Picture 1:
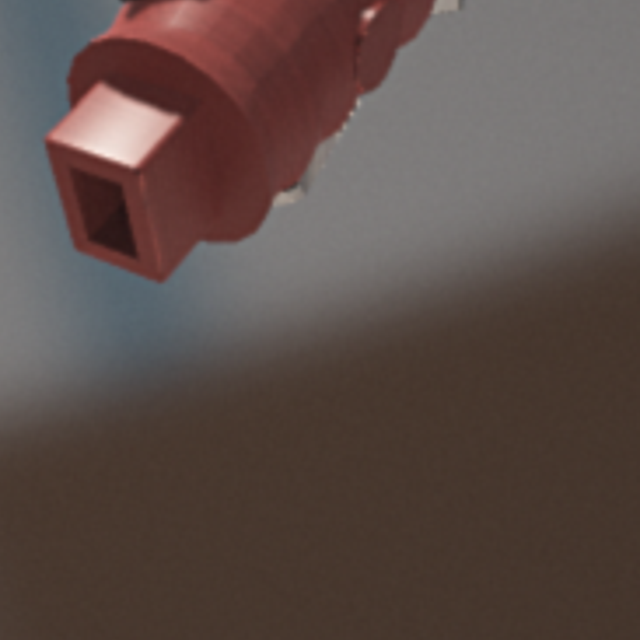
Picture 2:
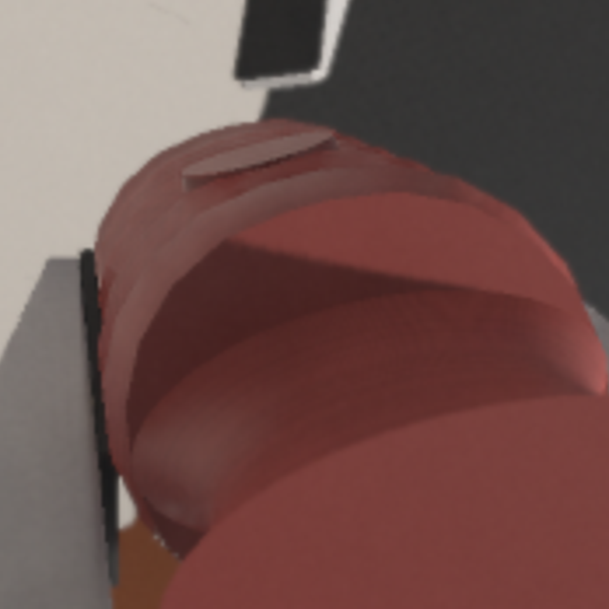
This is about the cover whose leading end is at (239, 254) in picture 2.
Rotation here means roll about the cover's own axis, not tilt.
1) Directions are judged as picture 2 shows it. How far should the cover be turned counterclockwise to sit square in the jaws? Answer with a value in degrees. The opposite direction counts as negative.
-14
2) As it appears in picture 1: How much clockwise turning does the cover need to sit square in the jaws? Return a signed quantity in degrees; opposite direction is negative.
-14
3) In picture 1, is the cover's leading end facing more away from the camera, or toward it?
toward
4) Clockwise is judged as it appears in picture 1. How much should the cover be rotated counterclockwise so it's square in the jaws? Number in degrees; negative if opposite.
14
